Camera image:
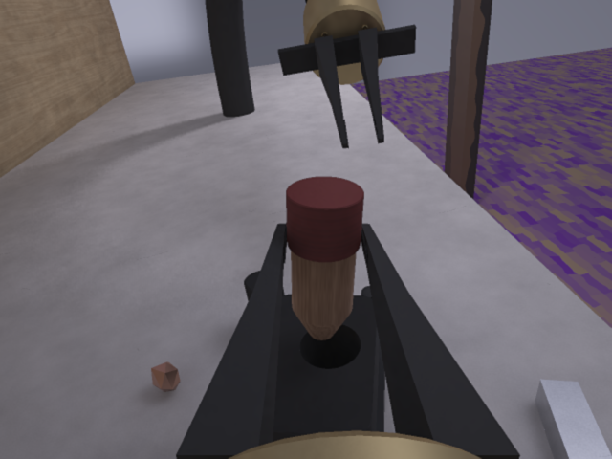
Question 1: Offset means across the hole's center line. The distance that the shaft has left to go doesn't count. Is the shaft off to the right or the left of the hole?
It's off to the left.
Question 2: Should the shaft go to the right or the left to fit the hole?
It should go to the right.
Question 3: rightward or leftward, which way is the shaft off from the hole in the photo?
leftward
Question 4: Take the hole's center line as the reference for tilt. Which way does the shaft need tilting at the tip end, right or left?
Right
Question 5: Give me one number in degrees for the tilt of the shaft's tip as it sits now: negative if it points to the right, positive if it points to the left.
+7°
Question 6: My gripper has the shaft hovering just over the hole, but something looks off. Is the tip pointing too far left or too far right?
Too far left.
